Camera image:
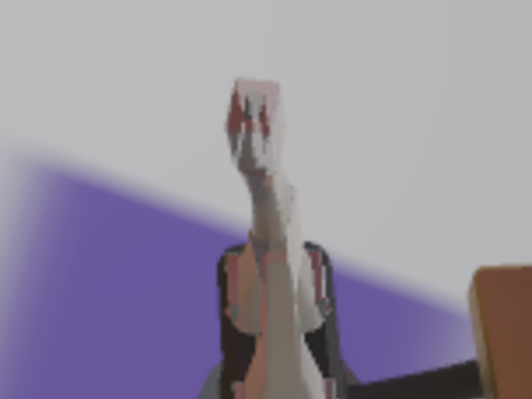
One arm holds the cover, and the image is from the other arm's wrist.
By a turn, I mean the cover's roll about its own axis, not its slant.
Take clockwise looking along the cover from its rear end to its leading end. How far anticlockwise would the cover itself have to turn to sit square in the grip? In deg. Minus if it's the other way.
-13.4
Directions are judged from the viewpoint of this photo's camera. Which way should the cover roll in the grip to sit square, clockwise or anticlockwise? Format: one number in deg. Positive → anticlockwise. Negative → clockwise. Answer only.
+13.4
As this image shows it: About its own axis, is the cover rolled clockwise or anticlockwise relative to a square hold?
clockwise
